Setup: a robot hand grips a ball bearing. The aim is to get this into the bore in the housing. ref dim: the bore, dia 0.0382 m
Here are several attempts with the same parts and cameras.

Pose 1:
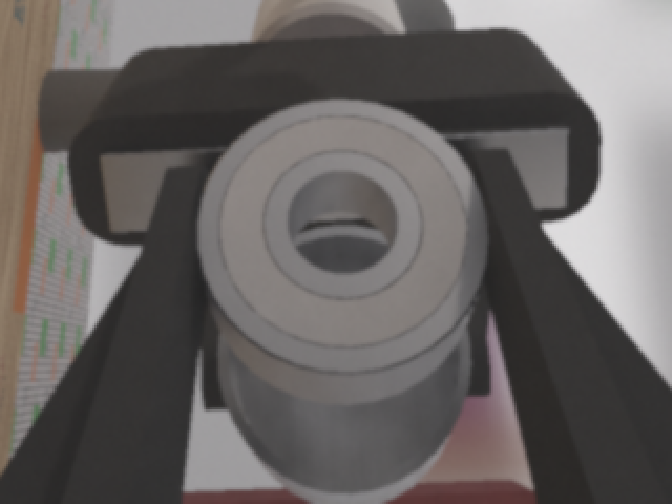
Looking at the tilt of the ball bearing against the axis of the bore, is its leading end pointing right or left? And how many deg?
Left, 3°
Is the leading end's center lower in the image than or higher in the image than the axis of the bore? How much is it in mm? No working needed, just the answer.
Higher, 4.0 mm
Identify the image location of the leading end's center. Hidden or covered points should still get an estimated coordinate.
x=340, y=259

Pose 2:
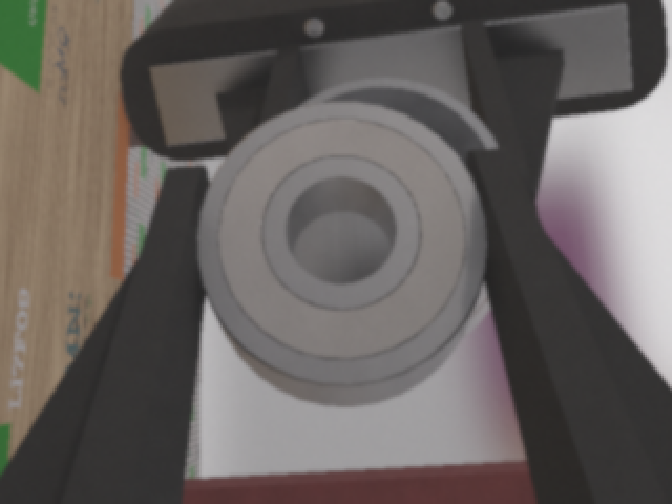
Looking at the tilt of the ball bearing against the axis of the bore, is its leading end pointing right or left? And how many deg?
Left, 7°
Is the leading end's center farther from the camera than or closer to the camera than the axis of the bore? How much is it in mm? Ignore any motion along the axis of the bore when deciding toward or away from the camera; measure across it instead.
Closer, 12.7 mm
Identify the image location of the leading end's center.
x=342, y=260

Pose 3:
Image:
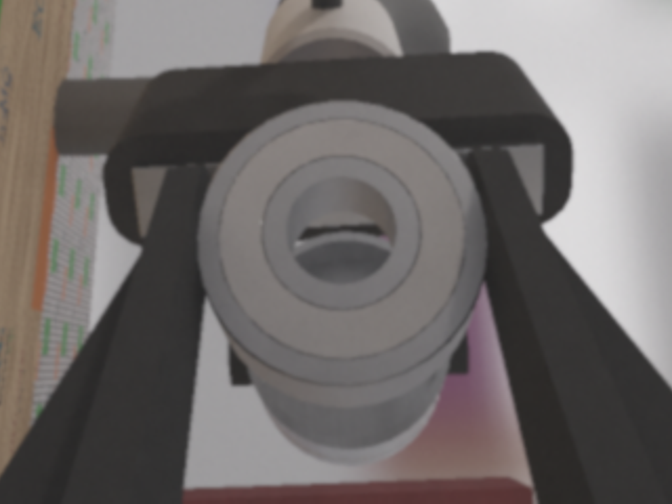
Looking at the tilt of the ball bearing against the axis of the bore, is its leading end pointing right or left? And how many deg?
0°
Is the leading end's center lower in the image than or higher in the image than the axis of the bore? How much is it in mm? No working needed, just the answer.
Lower, 5.8 mm
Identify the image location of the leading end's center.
x=342, y=260

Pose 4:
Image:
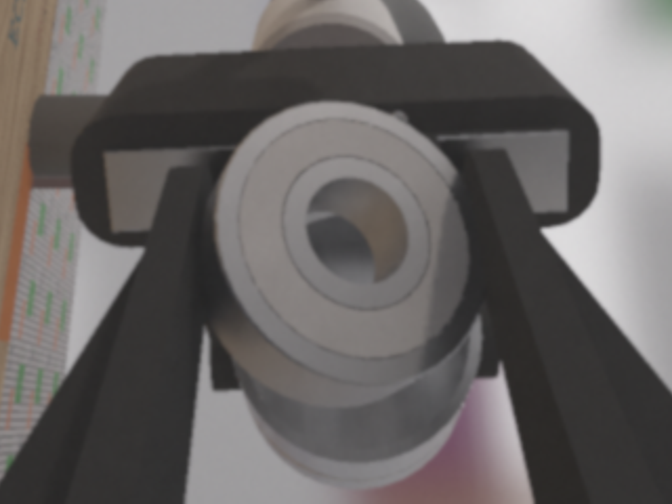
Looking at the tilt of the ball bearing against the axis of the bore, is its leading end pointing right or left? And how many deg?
Left, 20°
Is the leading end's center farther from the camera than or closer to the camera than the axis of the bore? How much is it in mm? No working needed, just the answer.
Closer, 1.1 mm
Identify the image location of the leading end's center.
x=327, y=260

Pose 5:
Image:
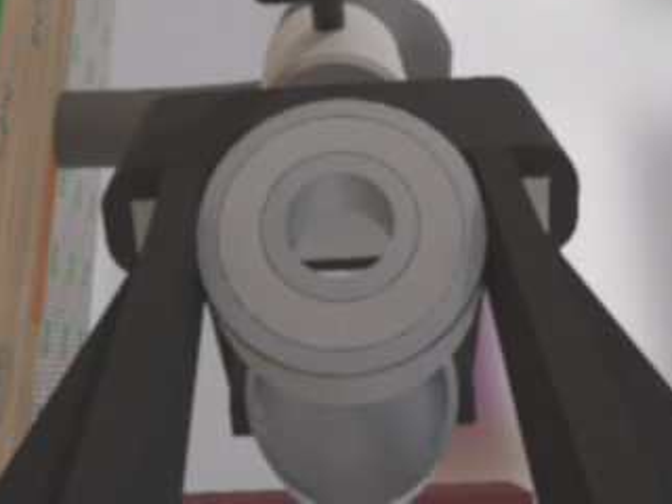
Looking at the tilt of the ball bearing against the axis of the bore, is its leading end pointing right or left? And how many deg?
Right, 2°
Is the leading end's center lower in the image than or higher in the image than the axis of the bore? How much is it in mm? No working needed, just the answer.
Higher, 3.5 mm
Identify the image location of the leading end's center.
x=344, y=259

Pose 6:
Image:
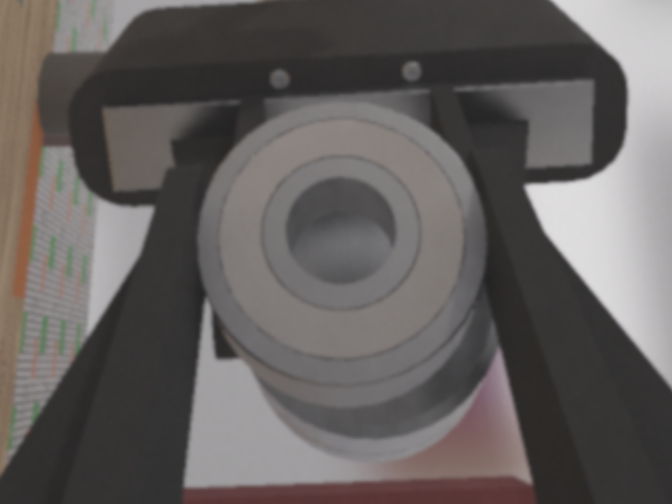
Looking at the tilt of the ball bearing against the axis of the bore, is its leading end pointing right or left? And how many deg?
0°
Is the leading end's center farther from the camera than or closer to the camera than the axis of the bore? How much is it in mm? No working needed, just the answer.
Closer, 0.7 mm
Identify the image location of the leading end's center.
x=343, y=260
